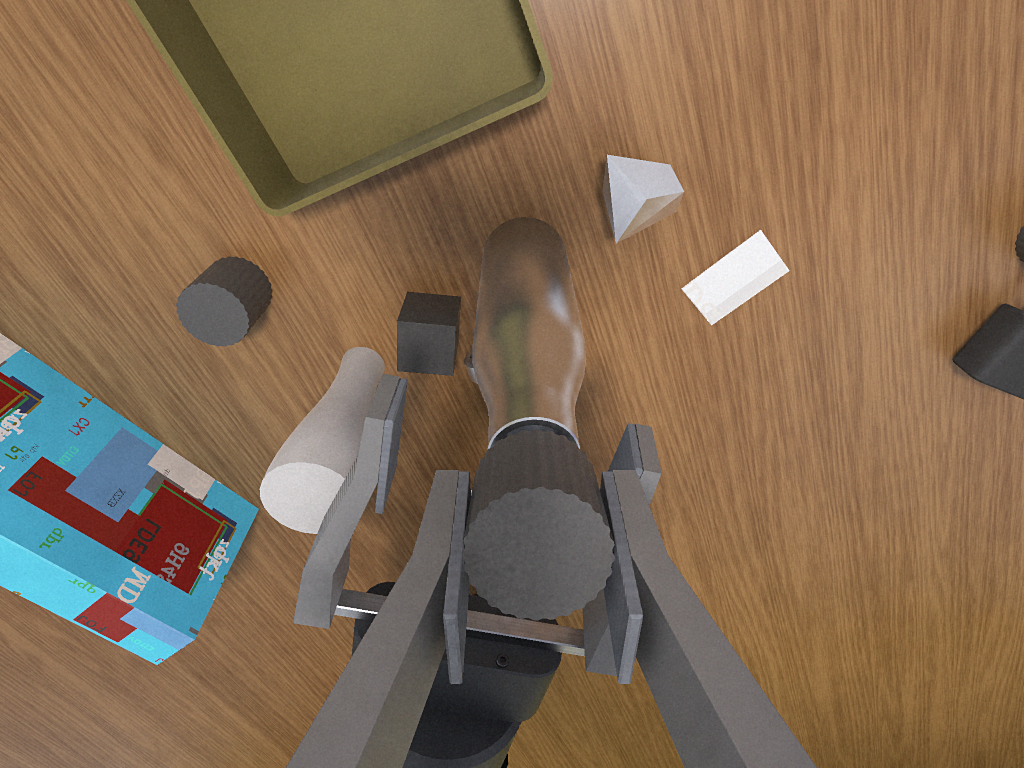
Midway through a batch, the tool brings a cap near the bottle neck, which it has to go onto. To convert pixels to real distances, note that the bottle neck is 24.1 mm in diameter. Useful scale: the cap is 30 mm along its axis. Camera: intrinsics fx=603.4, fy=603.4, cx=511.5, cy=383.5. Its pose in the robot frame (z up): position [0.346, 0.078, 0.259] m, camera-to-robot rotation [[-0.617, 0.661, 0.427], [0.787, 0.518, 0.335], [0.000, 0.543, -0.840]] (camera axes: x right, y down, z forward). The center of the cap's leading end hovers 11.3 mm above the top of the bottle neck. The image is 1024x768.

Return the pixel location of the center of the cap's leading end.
(535, 486)
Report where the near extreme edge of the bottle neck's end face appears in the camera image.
(532, 419)
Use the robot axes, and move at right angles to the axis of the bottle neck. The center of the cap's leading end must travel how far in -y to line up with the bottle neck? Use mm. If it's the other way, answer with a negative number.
0.2
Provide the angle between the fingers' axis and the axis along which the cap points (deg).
16
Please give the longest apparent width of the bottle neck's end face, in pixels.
89
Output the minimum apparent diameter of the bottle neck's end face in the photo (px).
69
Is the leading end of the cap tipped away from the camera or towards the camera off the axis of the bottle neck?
away
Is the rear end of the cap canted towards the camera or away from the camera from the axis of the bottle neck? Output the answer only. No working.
towards
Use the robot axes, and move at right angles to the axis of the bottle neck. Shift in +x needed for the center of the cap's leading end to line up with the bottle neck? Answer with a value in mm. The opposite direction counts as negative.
-0.3
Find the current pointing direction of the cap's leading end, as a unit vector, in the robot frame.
[0.21, 0.18, -0.96]
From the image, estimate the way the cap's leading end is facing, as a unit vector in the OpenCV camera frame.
[0.02, -0.29, 0.96]
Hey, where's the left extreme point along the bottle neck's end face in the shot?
(489, 457)
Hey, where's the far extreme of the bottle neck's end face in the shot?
(535, 489)
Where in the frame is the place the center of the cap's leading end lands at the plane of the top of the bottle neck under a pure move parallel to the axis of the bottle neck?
(533, 456)
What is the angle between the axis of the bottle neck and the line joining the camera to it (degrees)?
40
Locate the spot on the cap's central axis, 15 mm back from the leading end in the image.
(536, 517)
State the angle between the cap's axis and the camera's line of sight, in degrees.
27
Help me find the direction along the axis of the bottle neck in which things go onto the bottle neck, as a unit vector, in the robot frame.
[0.00, 0.00, -1.00]
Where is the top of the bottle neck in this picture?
(533, 455)
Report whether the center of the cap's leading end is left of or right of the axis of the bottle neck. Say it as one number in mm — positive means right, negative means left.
0.0
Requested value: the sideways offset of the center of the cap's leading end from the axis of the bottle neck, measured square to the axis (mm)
0.3
